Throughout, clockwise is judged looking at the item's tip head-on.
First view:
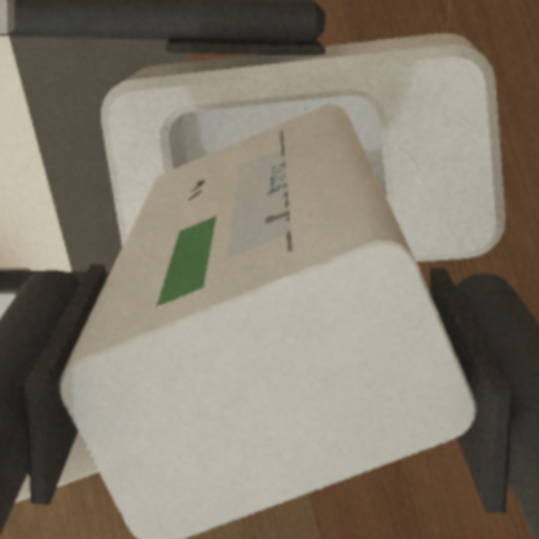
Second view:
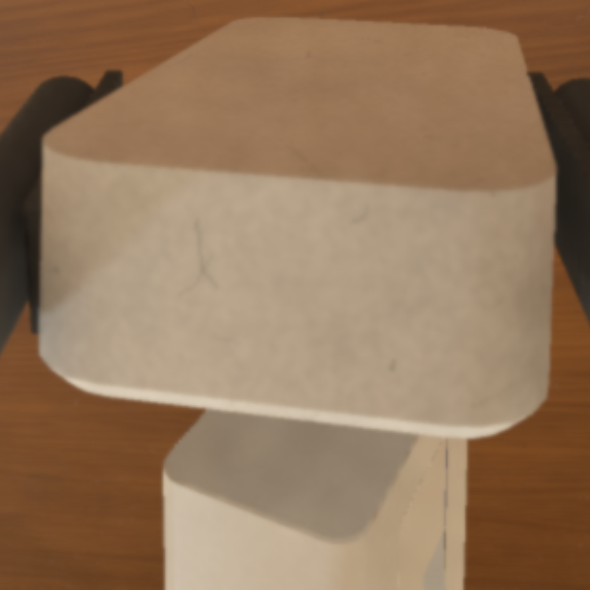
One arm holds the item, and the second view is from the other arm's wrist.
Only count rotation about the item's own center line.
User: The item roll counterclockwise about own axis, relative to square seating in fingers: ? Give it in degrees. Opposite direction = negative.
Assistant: -24
